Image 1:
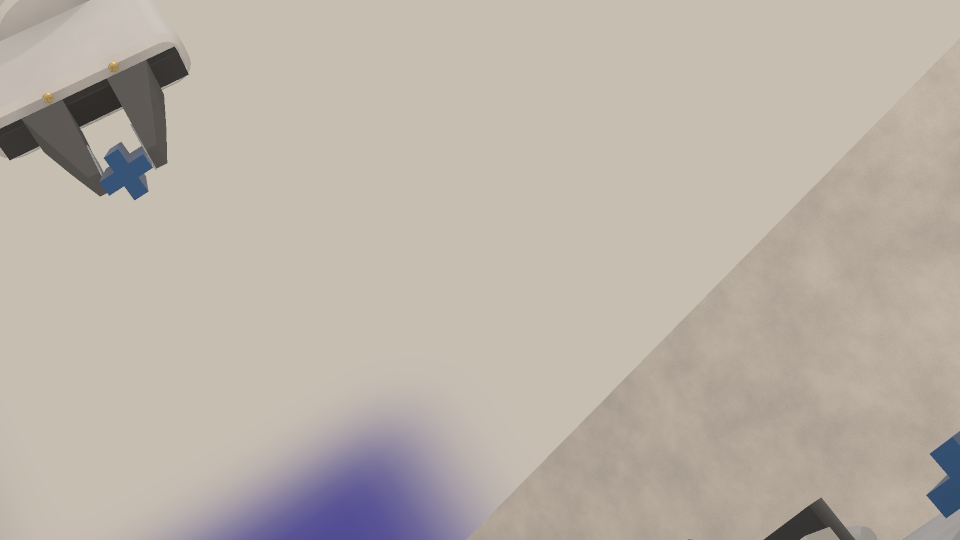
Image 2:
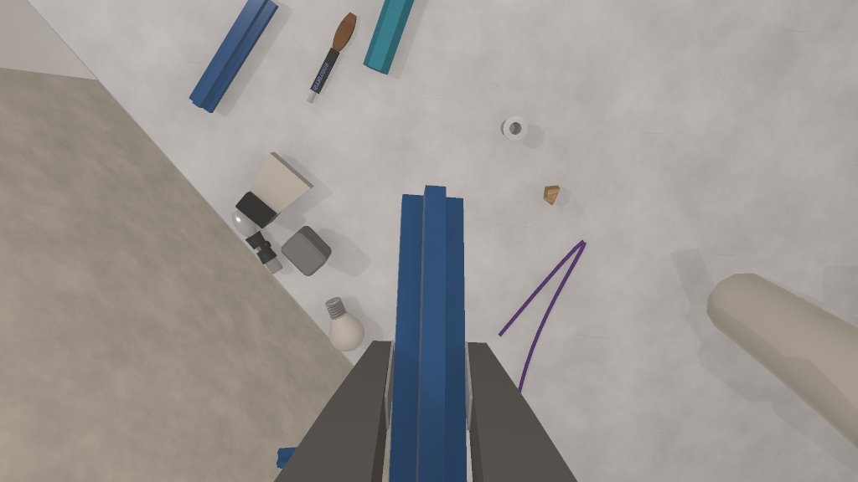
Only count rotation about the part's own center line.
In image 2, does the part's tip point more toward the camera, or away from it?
away

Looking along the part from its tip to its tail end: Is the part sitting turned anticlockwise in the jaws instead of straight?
yes
